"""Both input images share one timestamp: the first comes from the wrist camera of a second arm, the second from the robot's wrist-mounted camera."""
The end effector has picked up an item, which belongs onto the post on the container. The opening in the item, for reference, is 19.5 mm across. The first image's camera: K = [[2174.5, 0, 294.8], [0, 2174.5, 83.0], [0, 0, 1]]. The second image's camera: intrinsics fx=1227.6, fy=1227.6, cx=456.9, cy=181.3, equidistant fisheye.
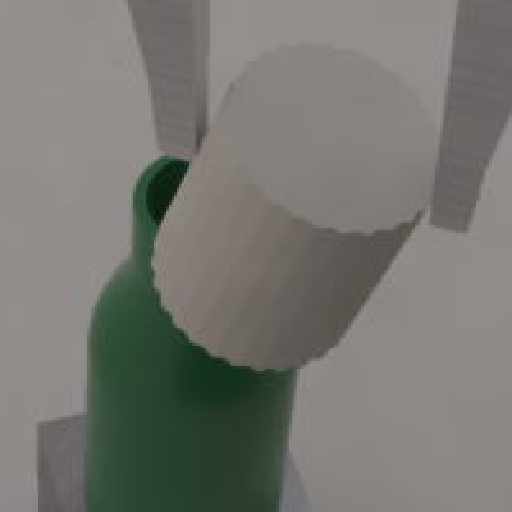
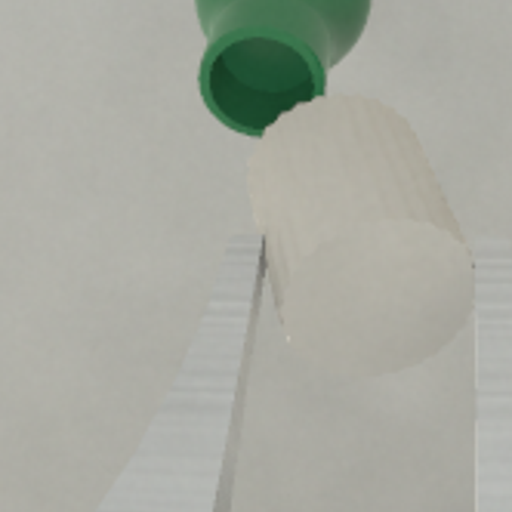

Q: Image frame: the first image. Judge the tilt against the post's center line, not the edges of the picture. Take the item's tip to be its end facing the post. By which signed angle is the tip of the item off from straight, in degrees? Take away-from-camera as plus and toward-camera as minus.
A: +5°
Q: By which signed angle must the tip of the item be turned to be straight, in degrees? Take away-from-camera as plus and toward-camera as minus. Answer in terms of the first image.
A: -5°
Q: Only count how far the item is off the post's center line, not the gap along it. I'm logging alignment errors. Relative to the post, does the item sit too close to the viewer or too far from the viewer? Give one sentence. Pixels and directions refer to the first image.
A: It sits too close to the viewer.
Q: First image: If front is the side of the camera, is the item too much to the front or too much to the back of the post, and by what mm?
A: Too much to the front, 14 mm.
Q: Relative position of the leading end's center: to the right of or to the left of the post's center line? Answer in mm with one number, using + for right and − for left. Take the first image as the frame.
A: 7
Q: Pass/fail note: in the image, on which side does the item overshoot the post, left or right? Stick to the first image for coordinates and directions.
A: Right
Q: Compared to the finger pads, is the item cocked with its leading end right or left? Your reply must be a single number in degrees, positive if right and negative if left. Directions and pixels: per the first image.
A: -16
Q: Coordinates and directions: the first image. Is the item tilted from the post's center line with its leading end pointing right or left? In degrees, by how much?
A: Left, 14°
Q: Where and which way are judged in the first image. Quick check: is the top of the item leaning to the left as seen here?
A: No.
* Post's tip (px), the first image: [205, 199]
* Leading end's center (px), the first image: [254, 277]
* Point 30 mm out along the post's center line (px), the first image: [219, 29]
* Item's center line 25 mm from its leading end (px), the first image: [322, 159]
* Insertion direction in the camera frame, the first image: [-0.08, 0.69, 0.72]
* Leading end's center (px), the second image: [334, 170]
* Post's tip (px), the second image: [261, 84]
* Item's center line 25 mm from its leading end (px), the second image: [372, 278]
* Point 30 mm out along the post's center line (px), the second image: [232, 208]
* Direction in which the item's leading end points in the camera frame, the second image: [-0.27, -0.55, 0.79]
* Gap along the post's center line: 3 mm
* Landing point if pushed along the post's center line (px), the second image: [336, 157]
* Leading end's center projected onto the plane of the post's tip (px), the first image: [252, 294]
